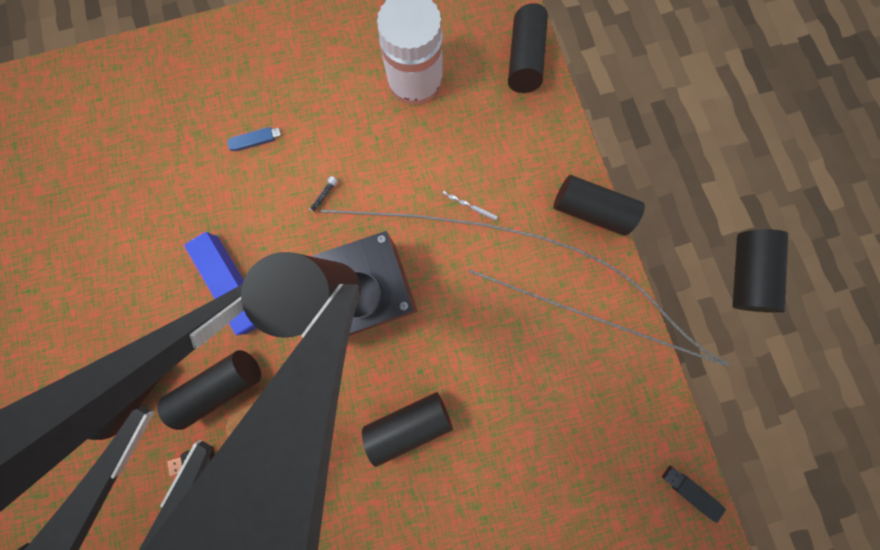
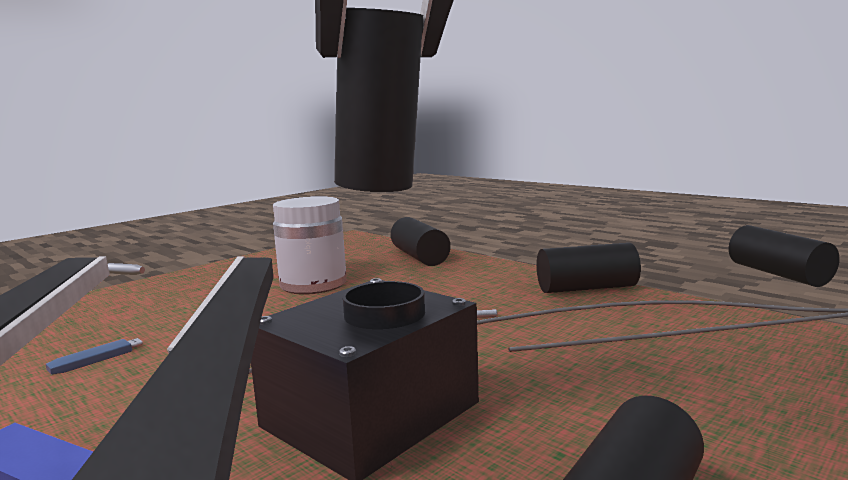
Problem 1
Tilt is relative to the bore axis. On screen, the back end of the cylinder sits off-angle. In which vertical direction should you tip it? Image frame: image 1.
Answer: Up
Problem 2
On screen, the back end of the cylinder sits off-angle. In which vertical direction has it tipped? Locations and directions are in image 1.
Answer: Down
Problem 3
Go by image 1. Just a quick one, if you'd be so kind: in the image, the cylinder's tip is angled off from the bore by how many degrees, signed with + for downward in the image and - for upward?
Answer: -5°
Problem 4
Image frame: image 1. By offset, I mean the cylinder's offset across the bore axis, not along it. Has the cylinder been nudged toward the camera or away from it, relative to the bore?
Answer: Away from it
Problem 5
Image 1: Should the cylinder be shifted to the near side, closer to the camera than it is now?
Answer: Yes
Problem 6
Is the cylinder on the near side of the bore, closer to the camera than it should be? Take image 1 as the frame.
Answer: No
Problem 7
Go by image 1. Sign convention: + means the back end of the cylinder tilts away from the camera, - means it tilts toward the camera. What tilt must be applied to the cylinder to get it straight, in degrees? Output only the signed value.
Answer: +5
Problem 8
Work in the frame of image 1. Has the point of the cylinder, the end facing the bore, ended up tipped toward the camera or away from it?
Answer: Away from it
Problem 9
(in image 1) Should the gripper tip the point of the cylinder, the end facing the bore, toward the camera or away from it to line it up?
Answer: Toward the camera
